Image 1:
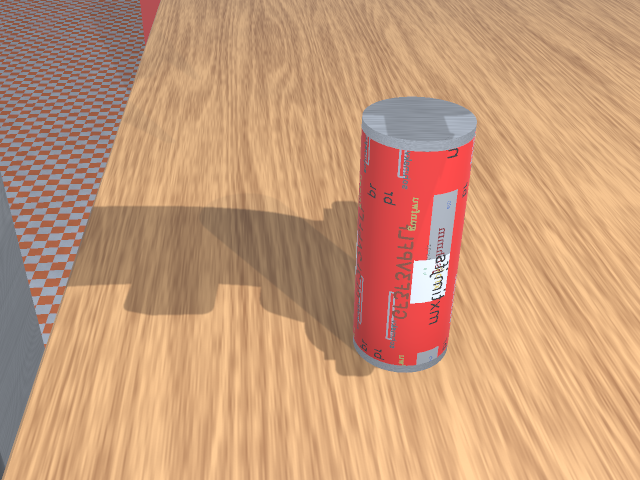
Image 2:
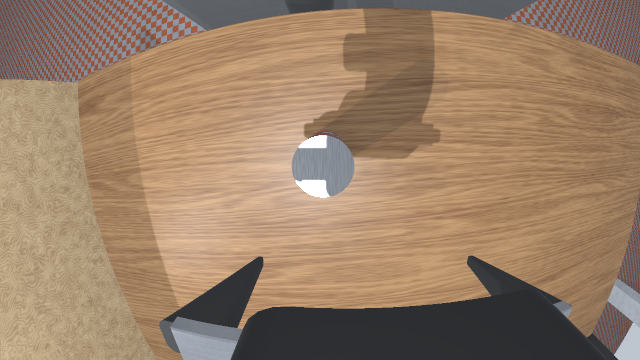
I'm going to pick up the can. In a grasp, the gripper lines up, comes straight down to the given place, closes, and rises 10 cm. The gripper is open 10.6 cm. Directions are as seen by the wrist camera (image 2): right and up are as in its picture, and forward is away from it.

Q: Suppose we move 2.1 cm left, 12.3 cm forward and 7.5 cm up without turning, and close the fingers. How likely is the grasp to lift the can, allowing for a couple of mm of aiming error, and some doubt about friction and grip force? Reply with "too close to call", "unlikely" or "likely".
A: too close to call

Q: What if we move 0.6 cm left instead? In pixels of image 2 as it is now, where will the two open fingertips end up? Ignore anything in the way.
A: (251, 260) and (458, 260)

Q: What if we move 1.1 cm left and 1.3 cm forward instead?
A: (248, 253) and (439, 255)
